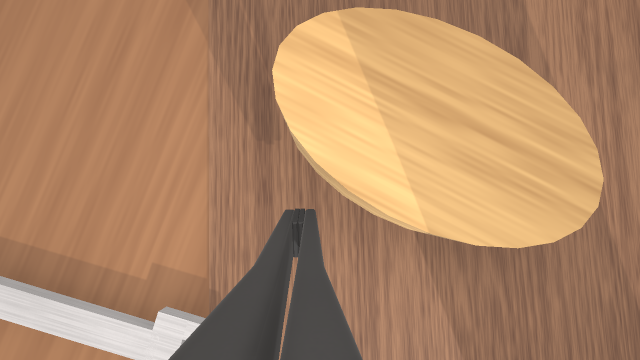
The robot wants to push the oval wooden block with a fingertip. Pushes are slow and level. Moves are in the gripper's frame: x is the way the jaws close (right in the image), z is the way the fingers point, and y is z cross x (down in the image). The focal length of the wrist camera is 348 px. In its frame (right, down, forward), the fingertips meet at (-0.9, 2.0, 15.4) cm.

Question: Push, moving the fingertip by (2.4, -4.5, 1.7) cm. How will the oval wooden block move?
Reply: It slides, and turns clockwise by about 25° (seen from above).

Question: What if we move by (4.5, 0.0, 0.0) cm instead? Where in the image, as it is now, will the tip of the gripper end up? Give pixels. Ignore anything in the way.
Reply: (402, 222)
